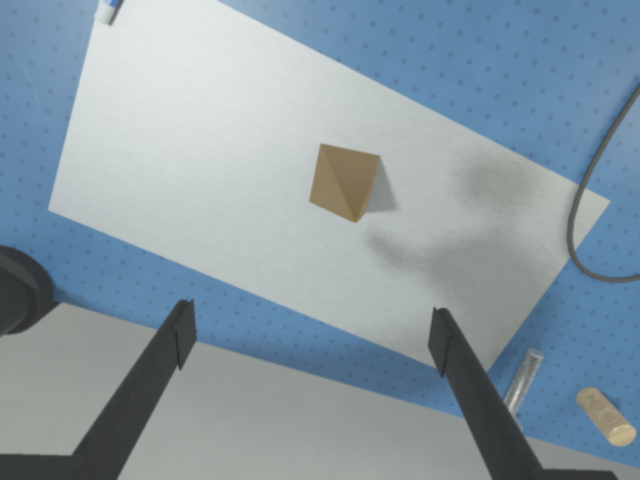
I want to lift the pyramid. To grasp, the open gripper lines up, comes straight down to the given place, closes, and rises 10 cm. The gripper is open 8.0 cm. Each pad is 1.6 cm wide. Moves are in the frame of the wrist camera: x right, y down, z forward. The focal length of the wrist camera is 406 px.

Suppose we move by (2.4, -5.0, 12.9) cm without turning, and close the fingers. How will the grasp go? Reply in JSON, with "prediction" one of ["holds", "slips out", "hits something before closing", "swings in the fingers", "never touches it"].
{"prediction": "holds"}
